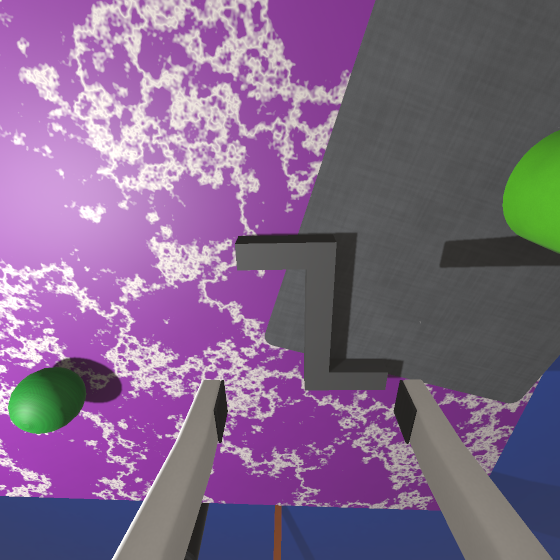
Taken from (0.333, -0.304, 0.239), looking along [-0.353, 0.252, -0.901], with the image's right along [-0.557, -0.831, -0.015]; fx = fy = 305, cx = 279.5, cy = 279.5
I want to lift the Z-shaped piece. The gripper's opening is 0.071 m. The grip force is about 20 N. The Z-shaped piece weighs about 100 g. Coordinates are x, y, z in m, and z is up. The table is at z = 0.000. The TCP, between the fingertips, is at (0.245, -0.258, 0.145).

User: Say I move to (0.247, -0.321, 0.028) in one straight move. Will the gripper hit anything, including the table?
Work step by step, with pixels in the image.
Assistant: Path of the gripper's tip: (310, 395) to (372, 230)
Height above the table: 0.145 m to 0.028 m
Nothing is in the way.
Answer: No.
